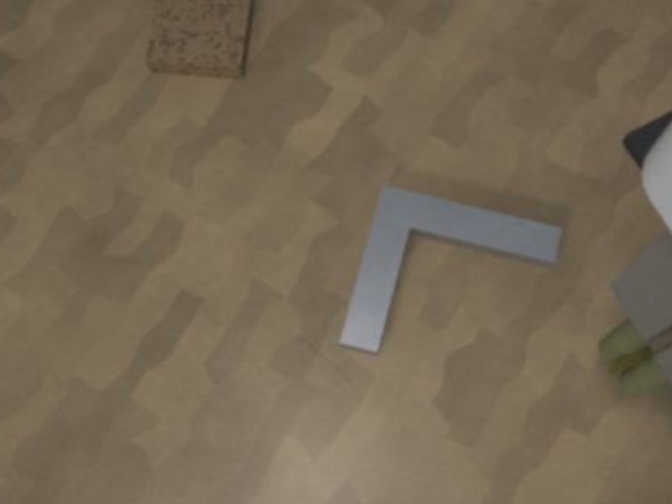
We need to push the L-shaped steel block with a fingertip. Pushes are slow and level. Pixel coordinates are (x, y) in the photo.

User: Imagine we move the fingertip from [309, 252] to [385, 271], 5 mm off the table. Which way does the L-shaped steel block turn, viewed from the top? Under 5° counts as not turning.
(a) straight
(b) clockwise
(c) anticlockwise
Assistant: c

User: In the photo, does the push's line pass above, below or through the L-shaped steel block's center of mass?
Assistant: Below it

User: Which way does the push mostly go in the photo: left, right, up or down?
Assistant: right
